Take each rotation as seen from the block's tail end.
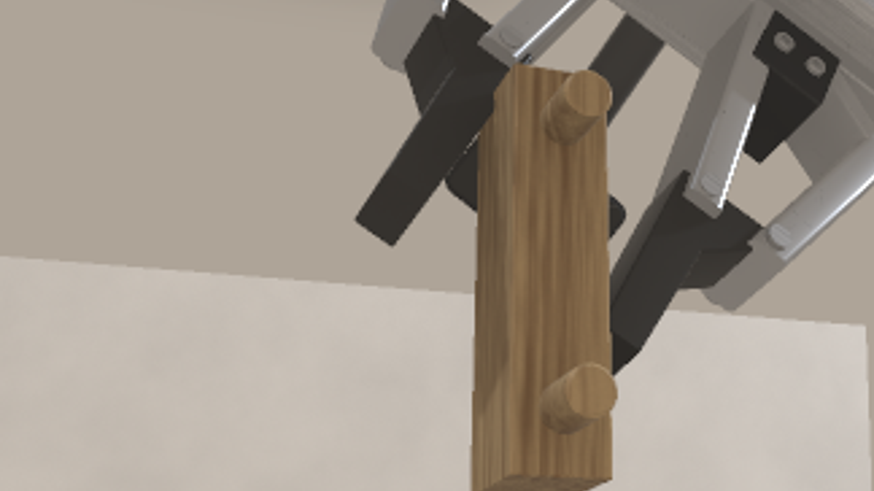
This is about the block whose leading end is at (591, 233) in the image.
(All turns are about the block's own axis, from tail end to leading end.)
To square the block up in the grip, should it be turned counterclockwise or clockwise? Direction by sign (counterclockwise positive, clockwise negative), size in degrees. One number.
31.3
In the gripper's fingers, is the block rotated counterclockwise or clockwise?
clockwise
